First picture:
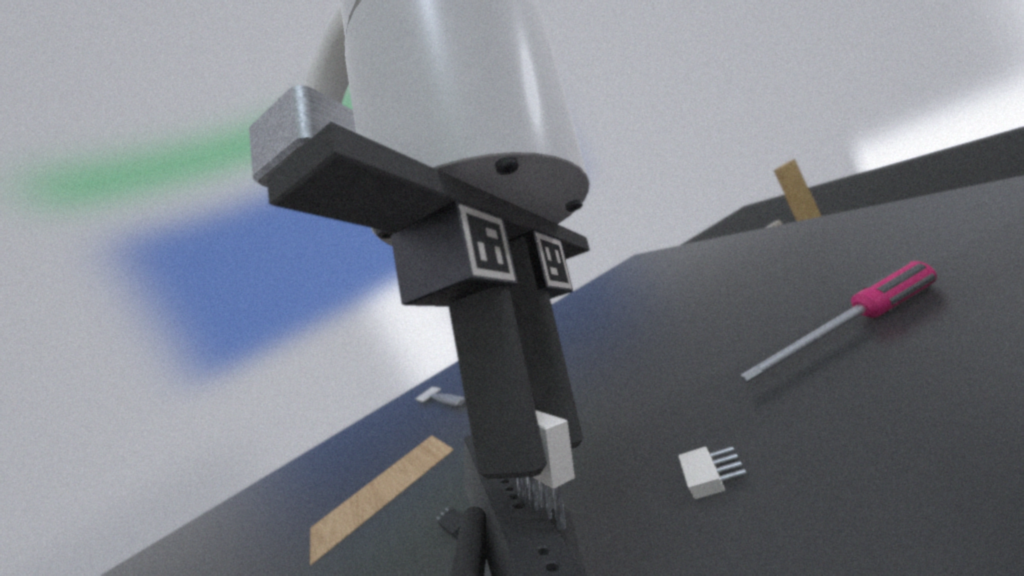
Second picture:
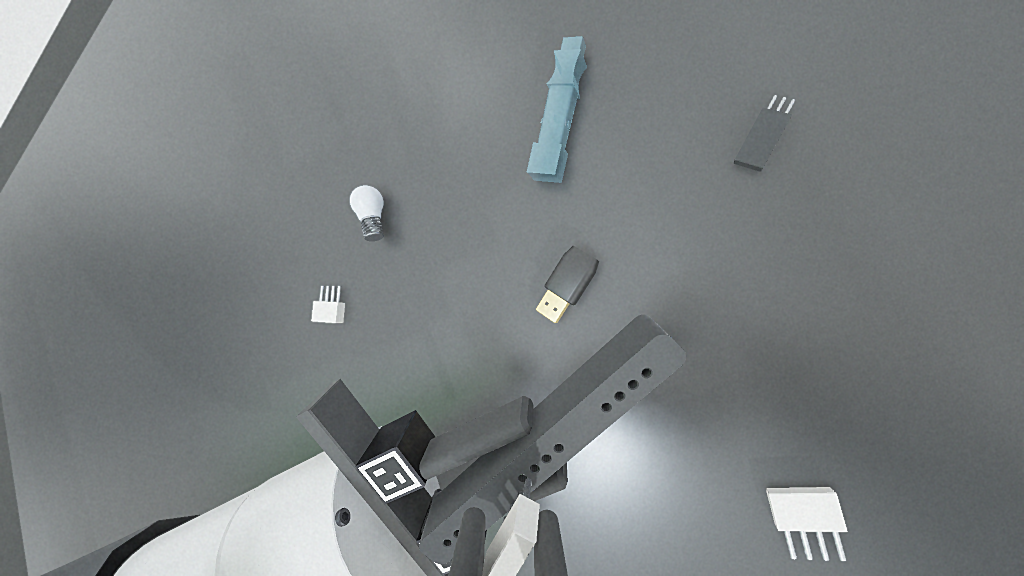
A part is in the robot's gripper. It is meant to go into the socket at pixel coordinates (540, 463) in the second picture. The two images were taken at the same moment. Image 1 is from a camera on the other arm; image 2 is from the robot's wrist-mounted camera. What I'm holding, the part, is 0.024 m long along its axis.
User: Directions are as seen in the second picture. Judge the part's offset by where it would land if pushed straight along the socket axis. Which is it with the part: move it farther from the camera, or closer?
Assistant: Move it closer to the camera, 12.4 mm.
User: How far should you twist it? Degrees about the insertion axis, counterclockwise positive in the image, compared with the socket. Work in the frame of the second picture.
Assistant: -18
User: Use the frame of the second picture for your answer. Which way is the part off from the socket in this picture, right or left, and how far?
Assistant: Left, 7.1 mm
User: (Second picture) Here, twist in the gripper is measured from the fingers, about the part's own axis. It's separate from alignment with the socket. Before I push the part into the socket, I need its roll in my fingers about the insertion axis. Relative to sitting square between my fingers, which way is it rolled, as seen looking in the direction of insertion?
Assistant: Clockwise
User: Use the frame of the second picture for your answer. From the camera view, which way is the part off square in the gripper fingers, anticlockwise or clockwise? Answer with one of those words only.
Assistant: clockwise
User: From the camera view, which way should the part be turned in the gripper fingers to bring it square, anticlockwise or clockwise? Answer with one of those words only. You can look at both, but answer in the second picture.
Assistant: anticlockwise
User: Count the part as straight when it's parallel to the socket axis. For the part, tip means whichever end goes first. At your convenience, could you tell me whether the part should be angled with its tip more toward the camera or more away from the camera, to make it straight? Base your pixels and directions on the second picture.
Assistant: Toward
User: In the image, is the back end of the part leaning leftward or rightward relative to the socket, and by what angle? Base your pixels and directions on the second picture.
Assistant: Leftward, 6°
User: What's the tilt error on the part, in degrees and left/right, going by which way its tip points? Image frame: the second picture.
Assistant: 6° right
